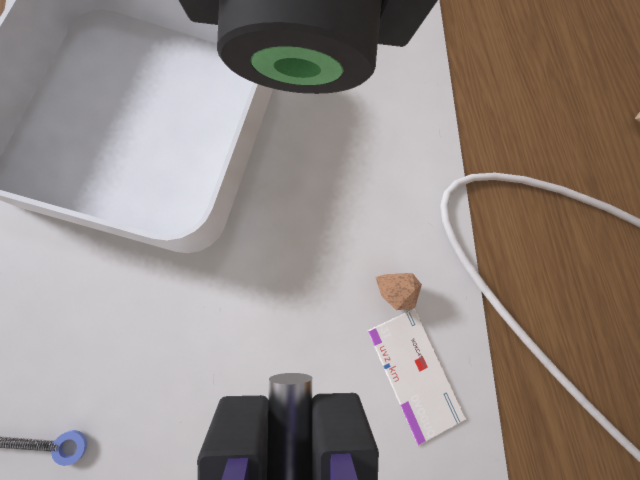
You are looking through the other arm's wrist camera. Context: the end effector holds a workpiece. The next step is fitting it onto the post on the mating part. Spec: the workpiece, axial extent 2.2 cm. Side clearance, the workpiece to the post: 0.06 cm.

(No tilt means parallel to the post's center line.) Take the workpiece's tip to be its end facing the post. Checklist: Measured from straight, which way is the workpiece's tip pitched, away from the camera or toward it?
The tip is pitched 14° away from the camera.
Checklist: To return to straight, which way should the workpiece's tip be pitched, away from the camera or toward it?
The tip should be pitched 14° toward the camera.
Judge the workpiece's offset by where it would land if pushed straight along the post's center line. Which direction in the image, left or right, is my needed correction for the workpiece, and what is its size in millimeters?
Left, 0.8 mm
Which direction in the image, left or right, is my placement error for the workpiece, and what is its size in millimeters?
Right, 0.8 mm
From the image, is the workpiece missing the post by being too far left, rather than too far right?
No
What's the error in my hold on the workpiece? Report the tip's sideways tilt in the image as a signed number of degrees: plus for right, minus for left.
-4°
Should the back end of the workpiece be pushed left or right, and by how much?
Left, 4°
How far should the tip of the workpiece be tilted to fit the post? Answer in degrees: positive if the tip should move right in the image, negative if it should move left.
+4°
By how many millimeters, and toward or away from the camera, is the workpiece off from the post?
5.9 mm toward the camera.
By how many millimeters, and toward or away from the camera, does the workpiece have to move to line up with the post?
5.9 mm away from the camera.
